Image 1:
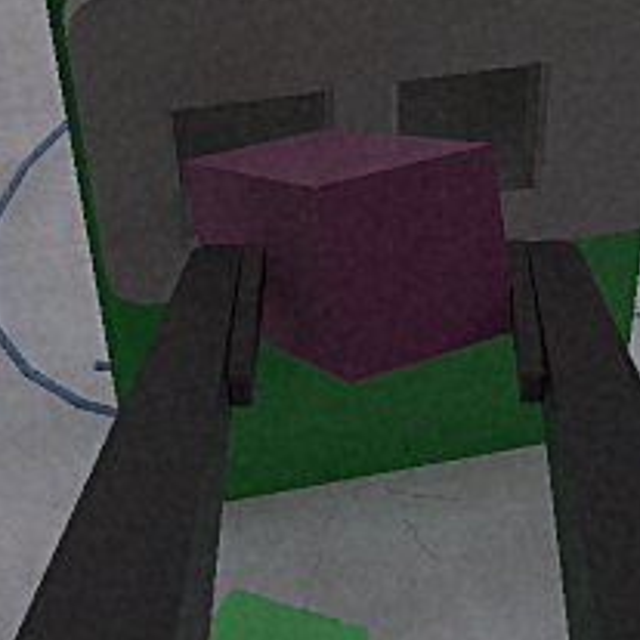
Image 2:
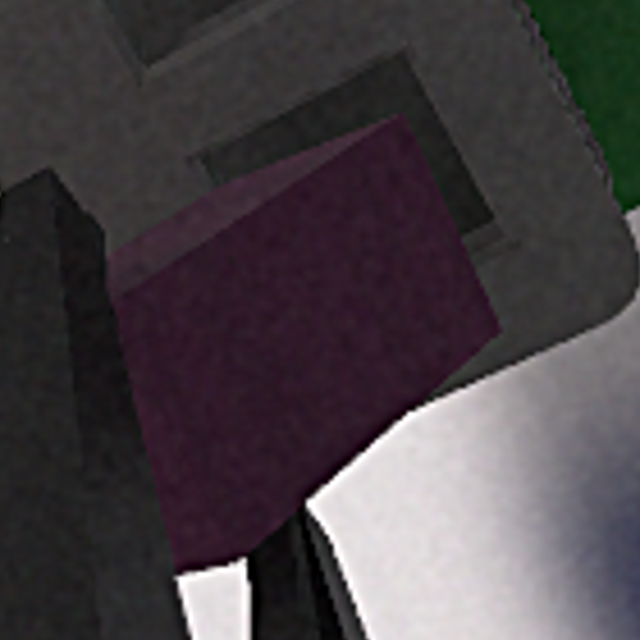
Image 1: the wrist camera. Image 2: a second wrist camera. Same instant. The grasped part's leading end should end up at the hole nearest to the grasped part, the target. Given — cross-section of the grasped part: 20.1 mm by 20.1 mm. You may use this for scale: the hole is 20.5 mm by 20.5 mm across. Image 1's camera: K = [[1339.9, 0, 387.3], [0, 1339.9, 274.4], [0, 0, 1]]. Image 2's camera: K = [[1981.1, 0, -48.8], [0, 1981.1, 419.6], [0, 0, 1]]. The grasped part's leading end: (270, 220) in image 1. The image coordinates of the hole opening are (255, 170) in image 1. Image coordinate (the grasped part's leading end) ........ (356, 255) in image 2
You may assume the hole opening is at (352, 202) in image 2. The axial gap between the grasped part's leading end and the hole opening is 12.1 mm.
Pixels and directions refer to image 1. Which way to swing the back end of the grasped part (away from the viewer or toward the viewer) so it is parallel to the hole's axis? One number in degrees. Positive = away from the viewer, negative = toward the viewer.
24
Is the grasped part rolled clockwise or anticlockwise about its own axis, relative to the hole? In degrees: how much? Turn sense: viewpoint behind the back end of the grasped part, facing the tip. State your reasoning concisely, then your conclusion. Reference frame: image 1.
Across its tip, its midline runs from (256, 144) to (285, 295)
Matched to the hole, that would run from (256, 144) to (284, 295)
So it's rolled about 0°
So: 0 degrees
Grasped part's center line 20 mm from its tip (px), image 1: (332, 237)
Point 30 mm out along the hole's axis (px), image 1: (296, 304)
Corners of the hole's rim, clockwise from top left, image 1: (172, 115), (326, 95), (331, 221), (187, 242)
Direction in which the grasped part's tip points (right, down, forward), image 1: [-0.44, -0.13, 0.89]
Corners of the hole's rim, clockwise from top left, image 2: (198, 162), (403, 54), (506, 242), (305, 338)
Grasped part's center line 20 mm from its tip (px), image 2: (234, 344)
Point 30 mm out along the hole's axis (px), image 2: (361, 348)
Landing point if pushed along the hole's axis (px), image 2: (352, 201)
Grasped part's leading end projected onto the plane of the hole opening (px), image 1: (255, 170)
